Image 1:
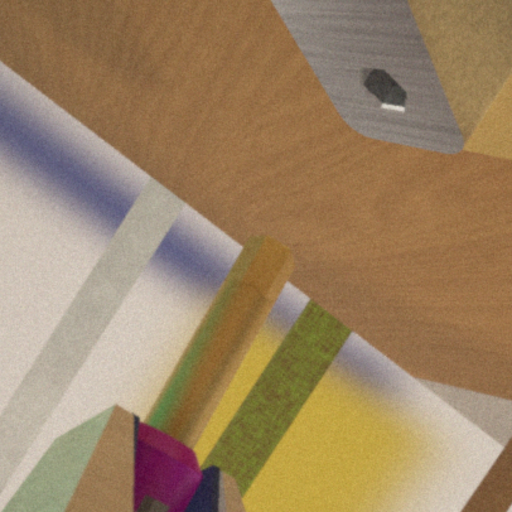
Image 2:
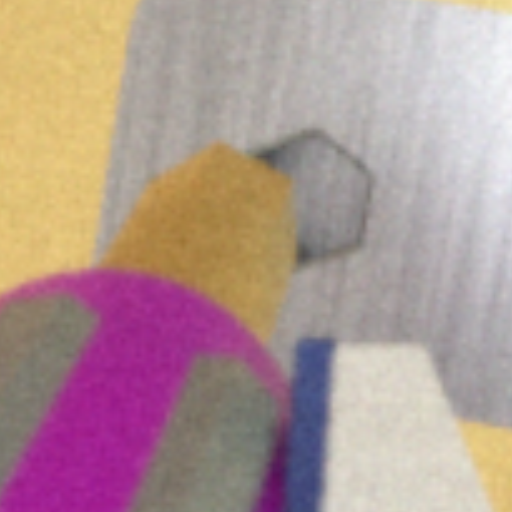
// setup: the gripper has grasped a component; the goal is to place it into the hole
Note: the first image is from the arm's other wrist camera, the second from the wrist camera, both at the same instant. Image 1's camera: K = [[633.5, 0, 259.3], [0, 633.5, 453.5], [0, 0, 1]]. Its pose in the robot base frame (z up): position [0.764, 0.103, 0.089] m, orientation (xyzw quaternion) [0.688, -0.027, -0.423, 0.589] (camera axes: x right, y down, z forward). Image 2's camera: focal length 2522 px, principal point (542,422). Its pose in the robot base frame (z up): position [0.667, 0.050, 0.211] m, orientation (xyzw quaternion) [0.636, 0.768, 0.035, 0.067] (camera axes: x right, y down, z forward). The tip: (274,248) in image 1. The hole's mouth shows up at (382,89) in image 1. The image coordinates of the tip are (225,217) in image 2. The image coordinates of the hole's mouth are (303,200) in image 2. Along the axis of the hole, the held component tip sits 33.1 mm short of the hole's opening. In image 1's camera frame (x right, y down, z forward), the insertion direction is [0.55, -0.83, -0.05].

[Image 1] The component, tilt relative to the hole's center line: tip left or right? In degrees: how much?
3° left

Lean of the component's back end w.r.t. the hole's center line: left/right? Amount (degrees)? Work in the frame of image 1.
3° right

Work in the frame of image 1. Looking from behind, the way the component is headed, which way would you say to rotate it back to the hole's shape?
Clockwise.

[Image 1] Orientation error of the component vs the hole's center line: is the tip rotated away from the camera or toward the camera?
Away
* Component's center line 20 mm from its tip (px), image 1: (220,344)
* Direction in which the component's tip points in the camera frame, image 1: [0.47, -0.87, 0.13]
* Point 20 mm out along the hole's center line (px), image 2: (255,216)
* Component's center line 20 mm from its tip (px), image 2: (178,314)
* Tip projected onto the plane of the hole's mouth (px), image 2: (309,190)
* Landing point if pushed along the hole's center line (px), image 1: (378,87)
